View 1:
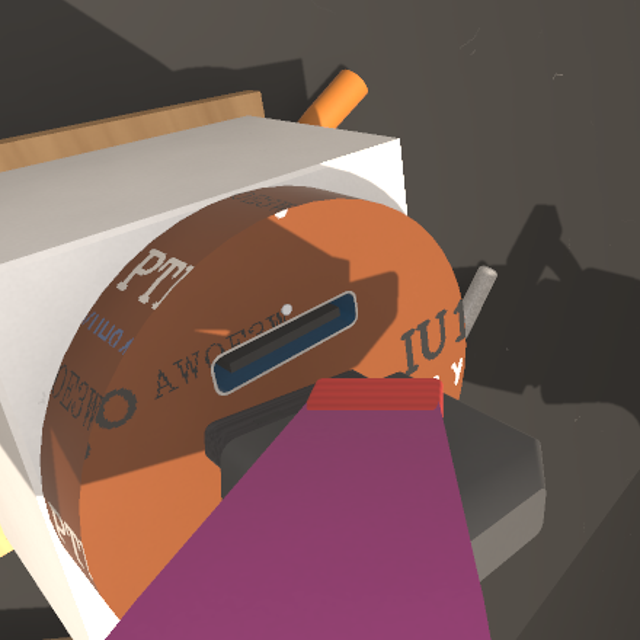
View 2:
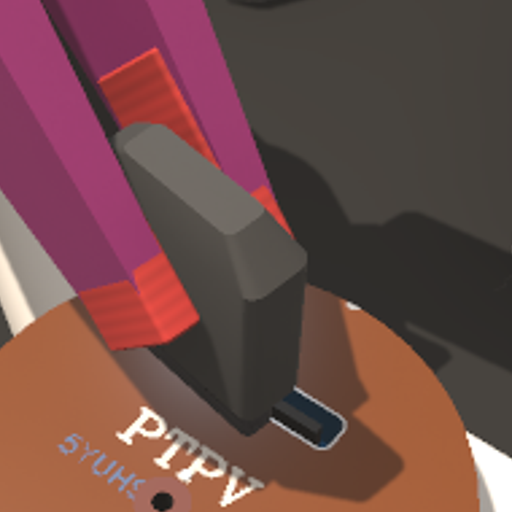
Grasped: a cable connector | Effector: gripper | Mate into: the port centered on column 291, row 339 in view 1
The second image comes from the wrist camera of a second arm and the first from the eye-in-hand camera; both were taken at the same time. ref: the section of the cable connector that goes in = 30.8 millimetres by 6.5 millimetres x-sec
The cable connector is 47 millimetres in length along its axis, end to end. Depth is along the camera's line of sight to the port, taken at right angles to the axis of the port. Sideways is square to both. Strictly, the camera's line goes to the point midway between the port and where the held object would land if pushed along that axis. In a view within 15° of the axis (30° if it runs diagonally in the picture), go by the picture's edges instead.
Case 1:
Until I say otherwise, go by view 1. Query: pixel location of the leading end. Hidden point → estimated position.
(287, 409)
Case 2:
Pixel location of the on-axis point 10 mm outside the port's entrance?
(325, 356)
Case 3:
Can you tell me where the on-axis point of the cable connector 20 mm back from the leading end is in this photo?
(360, 458)
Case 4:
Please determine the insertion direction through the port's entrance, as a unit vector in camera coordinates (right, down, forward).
[-0.75, -0.19, 0.63]
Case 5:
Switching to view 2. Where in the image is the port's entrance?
(261, 390)
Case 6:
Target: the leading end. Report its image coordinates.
(198, 372)
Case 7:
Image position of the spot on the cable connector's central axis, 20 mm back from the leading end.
(196, 298)
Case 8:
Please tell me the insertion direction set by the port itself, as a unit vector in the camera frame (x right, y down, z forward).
[0.02, 0.48, 0.88]
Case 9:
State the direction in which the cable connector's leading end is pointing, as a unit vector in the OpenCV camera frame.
[0.04, 0.49, 0.87]
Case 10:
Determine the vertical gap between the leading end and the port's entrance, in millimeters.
7.6
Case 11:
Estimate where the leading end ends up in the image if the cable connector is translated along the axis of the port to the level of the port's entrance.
(198, 396)
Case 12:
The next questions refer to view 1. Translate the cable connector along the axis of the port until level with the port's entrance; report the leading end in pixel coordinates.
(262, 394)
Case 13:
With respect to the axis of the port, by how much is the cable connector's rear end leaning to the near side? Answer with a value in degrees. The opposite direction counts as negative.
1
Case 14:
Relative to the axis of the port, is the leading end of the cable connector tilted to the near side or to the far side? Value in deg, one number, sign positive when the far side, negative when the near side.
1
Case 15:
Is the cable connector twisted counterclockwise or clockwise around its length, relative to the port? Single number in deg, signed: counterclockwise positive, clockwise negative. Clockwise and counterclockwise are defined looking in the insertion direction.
-11
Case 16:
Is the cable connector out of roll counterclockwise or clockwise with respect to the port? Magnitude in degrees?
11° clockwise
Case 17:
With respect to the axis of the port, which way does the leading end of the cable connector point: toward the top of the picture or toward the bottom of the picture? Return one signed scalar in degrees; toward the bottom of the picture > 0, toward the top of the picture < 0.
-1
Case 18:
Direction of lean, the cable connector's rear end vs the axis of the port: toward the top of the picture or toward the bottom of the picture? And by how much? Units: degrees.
1° down
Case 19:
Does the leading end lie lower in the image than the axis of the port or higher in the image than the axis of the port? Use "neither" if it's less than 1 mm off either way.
lower
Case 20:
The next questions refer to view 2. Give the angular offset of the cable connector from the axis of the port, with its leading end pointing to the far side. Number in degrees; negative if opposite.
-1
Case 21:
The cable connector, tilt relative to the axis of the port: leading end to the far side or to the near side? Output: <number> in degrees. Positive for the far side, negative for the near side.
-1
